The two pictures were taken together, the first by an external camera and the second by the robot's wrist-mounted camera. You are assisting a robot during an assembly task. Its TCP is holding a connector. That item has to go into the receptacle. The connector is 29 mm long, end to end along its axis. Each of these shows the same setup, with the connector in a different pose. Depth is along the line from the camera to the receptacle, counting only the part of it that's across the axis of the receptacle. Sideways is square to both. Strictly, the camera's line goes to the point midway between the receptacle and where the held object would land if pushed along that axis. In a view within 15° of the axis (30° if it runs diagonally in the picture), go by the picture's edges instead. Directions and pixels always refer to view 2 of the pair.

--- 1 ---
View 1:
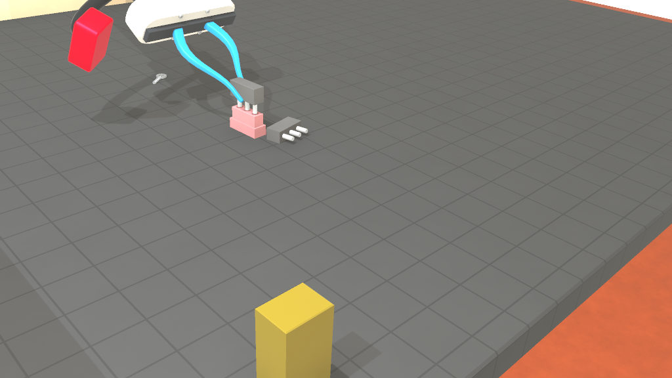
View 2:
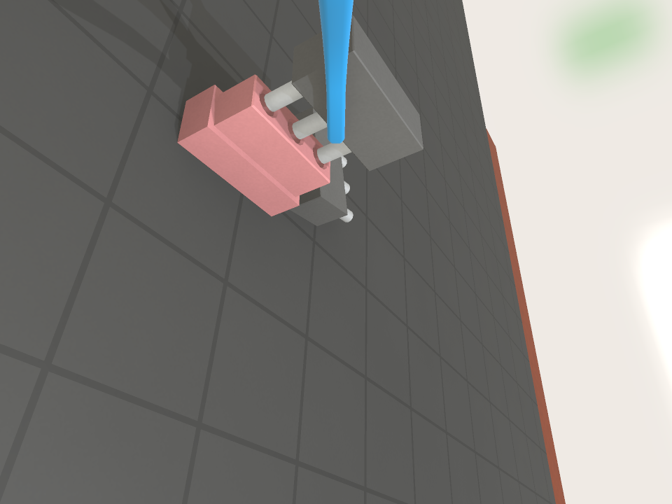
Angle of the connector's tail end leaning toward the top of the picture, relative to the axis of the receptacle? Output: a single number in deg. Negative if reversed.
0

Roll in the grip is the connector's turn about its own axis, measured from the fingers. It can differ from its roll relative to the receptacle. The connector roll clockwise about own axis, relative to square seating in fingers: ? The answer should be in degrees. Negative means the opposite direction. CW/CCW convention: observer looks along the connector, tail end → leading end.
0

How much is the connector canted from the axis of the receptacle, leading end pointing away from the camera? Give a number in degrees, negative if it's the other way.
0

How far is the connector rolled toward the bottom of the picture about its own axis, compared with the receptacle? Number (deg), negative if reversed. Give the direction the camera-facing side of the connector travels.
0

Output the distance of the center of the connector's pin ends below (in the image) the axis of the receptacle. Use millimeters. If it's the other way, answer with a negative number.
0.0

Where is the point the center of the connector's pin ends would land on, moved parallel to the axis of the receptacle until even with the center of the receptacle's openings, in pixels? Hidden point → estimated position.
(296, 131)

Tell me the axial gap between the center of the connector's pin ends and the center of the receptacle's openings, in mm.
0.4 mm

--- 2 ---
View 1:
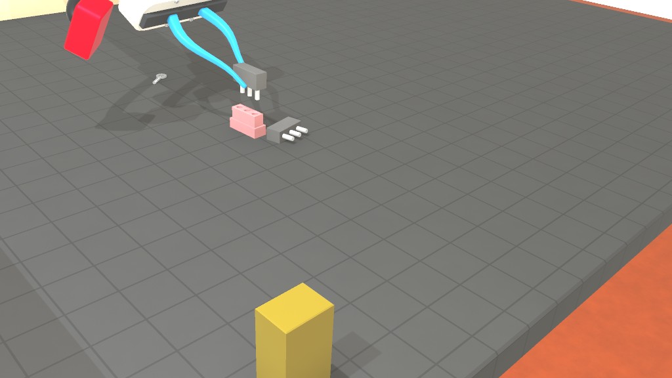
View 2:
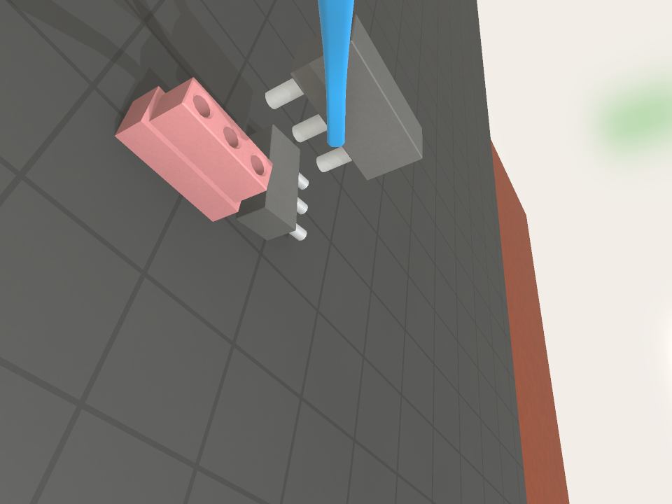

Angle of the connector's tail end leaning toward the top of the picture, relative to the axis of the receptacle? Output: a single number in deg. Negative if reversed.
1

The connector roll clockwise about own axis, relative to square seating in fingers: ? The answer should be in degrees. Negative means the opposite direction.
11

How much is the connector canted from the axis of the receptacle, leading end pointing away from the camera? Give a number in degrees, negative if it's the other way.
-1

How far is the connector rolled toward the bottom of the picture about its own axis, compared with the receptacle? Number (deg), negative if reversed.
-3

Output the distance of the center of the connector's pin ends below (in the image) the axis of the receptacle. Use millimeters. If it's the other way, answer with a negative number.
6.9

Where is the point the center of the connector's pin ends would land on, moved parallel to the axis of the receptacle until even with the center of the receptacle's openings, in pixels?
(246, 157)

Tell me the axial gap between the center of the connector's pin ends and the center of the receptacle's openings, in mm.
18.2 mm

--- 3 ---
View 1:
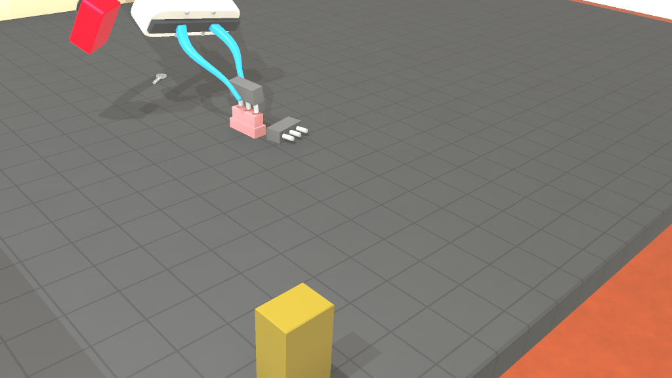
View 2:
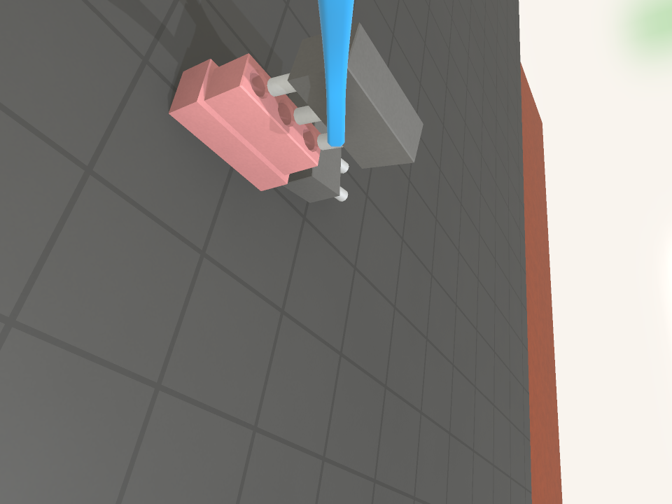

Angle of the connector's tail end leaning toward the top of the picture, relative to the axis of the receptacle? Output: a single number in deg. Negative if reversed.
-6

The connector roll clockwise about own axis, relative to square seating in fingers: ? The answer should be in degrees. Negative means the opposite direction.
0

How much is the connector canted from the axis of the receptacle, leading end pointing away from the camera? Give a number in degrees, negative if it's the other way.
6

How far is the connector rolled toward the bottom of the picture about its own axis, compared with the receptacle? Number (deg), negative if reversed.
0

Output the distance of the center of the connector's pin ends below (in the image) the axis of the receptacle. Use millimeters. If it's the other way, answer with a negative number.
1.9

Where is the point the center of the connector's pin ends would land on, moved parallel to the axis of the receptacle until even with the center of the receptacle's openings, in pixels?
(291, 118)

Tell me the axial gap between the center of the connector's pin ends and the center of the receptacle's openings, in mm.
2.6 mm

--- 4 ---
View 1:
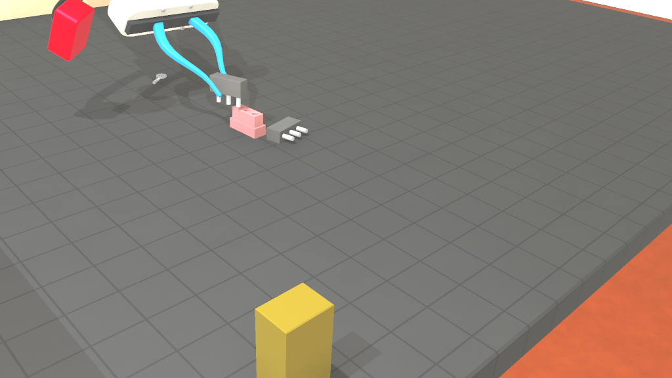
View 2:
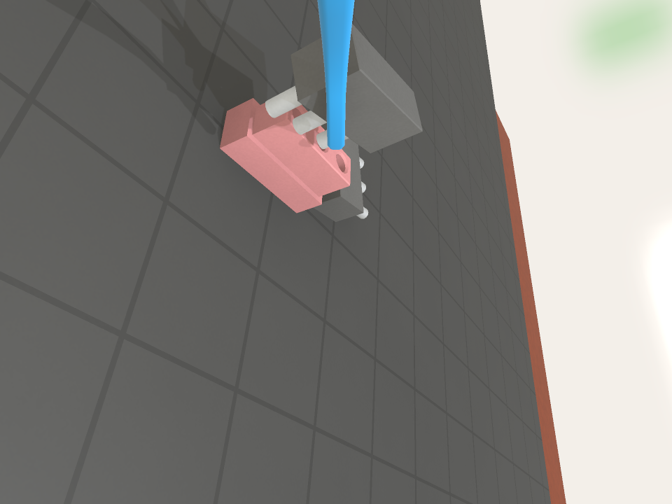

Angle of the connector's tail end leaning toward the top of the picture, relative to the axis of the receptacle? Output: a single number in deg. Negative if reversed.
2

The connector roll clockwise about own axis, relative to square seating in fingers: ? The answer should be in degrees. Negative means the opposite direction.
-17

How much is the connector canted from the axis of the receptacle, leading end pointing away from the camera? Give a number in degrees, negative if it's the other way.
-2

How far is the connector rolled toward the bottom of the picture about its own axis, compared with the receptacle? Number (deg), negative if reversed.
17

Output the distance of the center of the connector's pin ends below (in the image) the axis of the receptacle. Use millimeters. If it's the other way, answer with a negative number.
-6.6

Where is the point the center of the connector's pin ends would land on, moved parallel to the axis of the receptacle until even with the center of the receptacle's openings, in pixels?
(286, 131)

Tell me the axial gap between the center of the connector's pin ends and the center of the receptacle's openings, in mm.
4.0 mm

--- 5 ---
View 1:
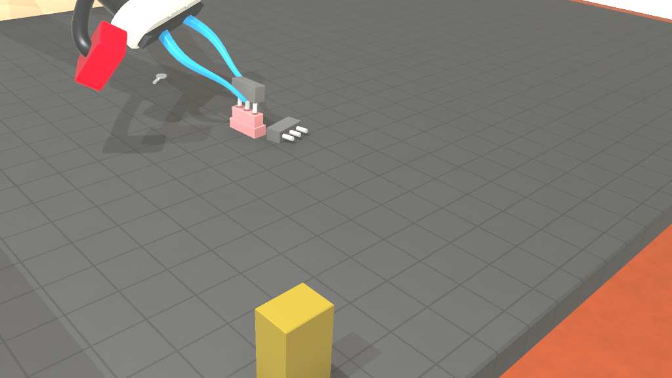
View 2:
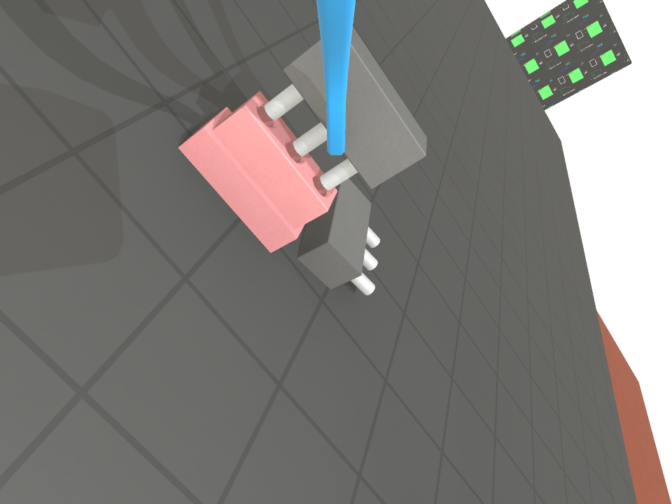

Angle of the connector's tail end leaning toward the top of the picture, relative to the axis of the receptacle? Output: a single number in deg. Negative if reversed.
1

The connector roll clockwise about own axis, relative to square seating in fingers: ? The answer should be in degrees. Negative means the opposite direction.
27

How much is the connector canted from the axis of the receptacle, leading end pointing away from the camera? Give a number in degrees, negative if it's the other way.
-6

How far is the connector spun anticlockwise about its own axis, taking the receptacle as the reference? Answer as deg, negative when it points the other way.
-1

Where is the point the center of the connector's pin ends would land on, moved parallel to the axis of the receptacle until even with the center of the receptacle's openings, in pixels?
(294, 151)

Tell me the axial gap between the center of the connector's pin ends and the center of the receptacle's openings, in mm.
1.4 mm

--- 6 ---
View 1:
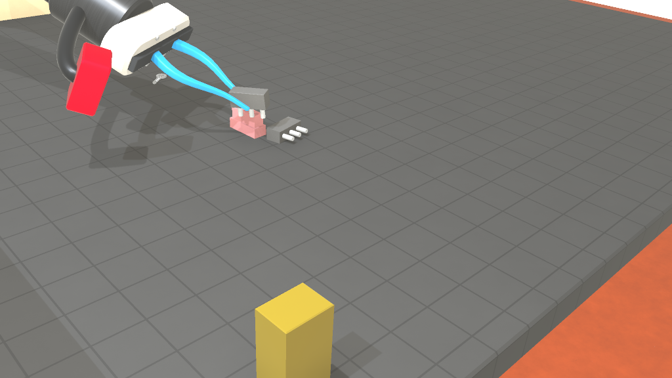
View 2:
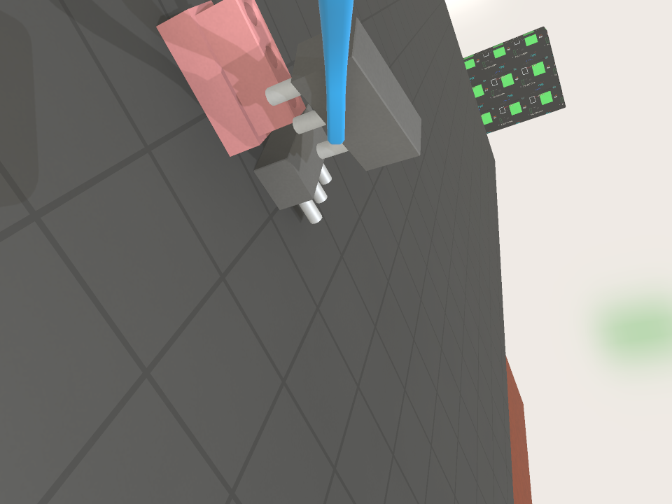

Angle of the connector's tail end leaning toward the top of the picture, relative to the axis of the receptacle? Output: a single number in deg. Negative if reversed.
-1

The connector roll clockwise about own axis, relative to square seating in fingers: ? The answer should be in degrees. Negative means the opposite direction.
0

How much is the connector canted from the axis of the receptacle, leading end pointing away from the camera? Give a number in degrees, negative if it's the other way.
8

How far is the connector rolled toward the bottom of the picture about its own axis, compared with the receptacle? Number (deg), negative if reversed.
27

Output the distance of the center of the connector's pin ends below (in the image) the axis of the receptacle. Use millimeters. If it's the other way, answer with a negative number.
19.4

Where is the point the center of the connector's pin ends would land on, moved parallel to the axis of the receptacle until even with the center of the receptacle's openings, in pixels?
(293, 127)

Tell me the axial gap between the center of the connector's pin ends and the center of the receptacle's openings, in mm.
1.2 mm
